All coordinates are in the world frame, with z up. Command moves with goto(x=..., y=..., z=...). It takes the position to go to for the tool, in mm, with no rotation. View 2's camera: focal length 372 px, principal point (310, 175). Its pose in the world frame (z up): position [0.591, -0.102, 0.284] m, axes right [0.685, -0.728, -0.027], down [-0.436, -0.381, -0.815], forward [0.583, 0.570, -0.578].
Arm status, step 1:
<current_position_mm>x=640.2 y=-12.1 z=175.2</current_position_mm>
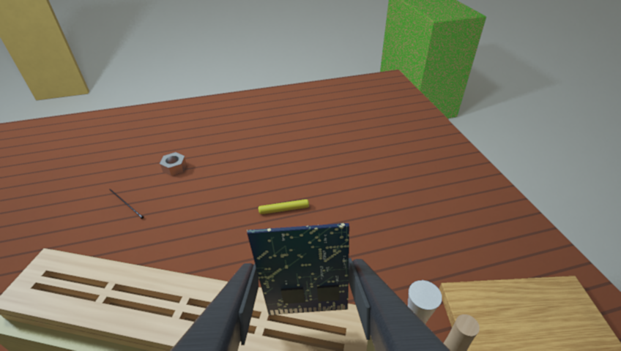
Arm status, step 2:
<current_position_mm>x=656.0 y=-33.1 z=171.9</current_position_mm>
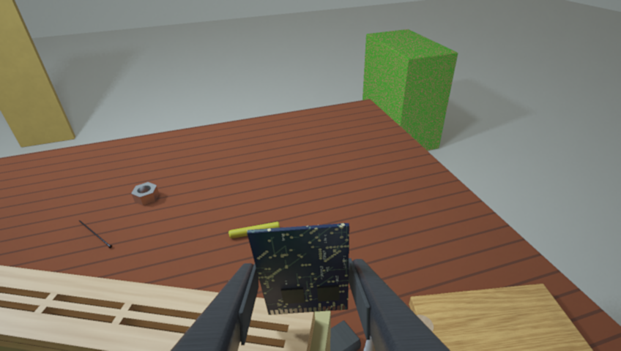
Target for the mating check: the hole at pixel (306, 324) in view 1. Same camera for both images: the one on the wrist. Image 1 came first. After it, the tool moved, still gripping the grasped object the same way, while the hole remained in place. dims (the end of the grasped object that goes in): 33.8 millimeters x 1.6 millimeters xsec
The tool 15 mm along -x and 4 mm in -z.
goto(x=641.0, y=-33.1, z=167.9)
